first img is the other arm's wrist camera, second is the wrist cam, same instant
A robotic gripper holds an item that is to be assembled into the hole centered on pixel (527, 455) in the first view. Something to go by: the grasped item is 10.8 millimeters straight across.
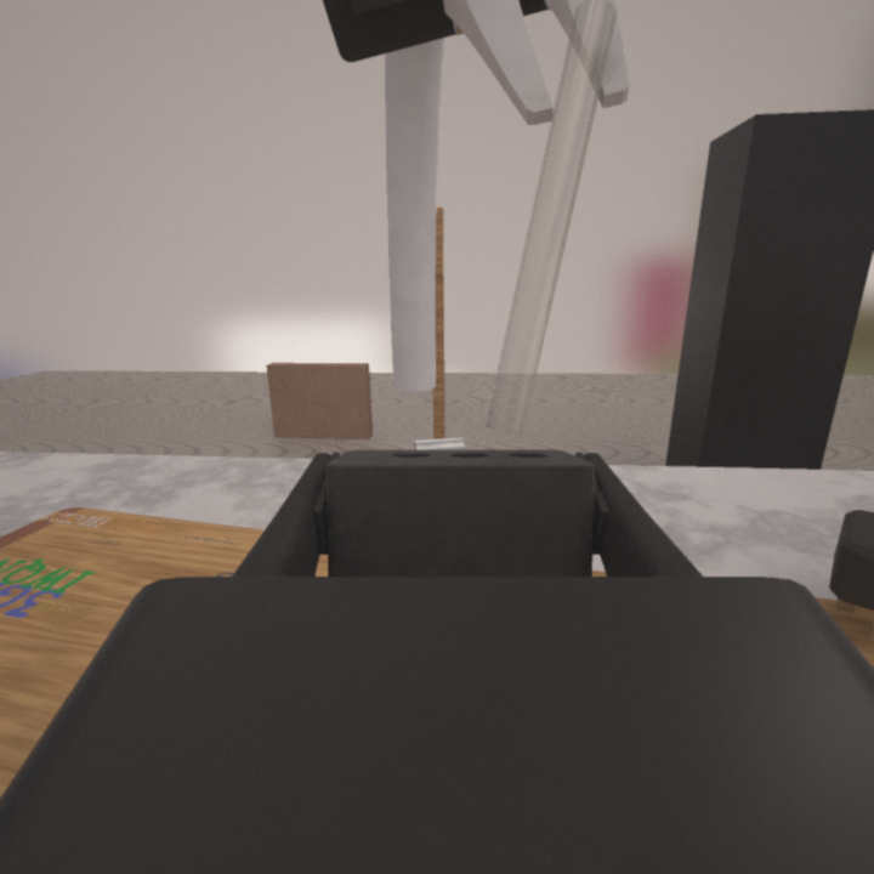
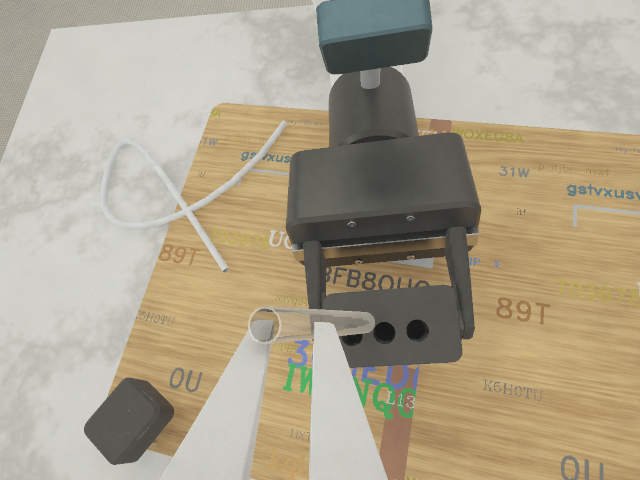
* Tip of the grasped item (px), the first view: (503, 430)
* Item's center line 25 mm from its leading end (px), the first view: (523, 342)
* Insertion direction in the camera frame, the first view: [0.00, 1.00, 0.08]
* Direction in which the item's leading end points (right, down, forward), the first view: [-0.20, 0.97, 0.10]
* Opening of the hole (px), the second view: (351, 335)
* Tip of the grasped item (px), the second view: (364, 322)
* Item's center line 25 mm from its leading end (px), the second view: (350, 322)
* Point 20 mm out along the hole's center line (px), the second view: (348, 336)
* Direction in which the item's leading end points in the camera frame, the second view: [0.35, 0.16, 0.92]
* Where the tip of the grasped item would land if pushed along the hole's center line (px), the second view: (365, 322)
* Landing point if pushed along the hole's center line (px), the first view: (503, 457)
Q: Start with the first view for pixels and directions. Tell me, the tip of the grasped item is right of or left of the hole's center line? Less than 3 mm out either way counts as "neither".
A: Left
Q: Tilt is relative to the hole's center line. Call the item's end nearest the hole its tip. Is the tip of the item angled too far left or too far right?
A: Too far left
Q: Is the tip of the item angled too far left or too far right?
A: Too far left
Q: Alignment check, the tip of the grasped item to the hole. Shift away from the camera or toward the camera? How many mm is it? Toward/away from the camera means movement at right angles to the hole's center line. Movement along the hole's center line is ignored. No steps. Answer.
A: 7 mm away
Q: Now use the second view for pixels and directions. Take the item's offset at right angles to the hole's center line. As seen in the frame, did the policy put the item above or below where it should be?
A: Above
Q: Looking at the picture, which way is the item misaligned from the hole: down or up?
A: Up
